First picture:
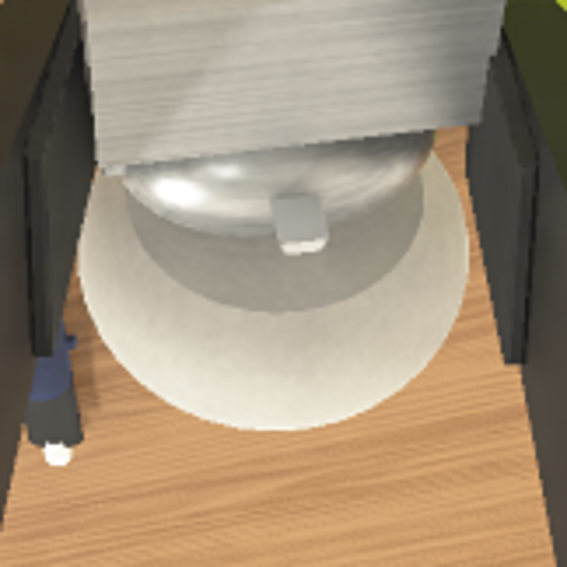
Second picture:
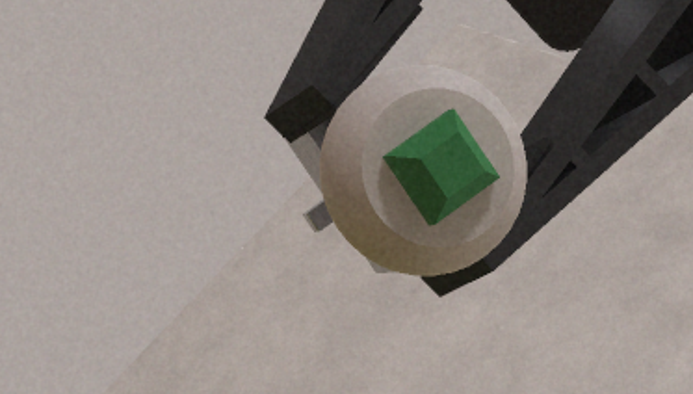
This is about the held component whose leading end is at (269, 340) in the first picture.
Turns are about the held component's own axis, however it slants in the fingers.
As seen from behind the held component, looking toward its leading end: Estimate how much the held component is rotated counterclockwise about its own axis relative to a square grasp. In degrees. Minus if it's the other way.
11
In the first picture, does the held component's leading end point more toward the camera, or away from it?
away
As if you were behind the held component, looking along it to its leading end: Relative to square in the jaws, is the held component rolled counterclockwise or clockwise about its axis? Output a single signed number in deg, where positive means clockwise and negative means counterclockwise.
-11
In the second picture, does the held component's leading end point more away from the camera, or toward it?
toward
